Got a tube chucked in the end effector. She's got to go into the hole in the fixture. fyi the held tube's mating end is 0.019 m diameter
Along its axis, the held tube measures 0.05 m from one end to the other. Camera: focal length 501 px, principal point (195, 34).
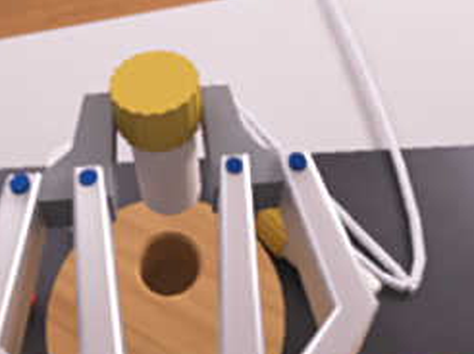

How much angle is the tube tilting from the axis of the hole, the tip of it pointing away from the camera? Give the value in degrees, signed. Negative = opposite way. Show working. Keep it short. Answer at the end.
If it were straight, the tube would be seen about 32° from end-on
It's seen about 34° from end-on
Its top leans 34 - 32 = 2° away from the camera, so its tip points toward the camera
Answer: -2
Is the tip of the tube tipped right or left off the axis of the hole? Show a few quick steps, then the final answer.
Tip at (170, 190)
30 mm back along its center line: (161, 129)
If it were straight, that would be at (168, 131)
The difference has a component of 6.9 px left
At about 3.54 px/mm, that's 6.9 / 3.54 = 1.9 mm
Its top leans asin(1.9 / 30) = 4° that way, so its tip points right
Answer: Right
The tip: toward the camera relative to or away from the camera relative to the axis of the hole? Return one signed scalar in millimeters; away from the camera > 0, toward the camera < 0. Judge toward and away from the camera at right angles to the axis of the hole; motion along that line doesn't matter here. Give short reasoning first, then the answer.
Tip at (170, 190), hole at (169, 263)
Gap along the axis ≈ 39.3 mm
Pushed straight in, it lands at (173, 248)
Its miss has a component of 14.6 px away from the camera
Scale that way ≈ 2.67 px/mm
Offset = 14.6 / 2.67 = 5.5 mm
Answer: +5.5
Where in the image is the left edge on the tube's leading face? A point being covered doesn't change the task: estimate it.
(144, 193)
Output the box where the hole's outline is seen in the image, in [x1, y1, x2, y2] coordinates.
[138, 235, 199, 295]
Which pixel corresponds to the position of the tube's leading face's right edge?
(197, 187)
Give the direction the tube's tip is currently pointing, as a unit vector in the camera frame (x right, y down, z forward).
[0.06, 0.77, 0.64]
